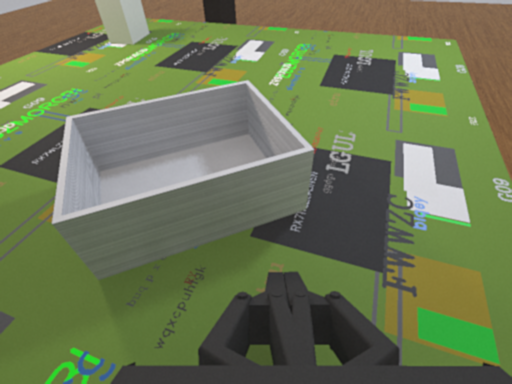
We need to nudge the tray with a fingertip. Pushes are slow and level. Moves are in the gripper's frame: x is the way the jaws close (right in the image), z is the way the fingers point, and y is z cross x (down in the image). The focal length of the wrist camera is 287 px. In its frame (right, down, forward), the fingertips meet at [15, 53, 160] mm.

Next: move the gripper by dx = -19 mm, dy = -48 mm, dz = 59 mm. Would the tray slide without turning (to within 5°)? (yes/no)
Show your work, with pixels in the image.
The push goes from [283, 287] to [252, 192].
In the image, it goes mostly up.
The center of mass is at [188, 170]. Projected to the push's height, it's at [190, 178].
The push's line passes right of the center of mass.
Pushing up, right of the center of mass, turns it counterclockwise.
Answer: no
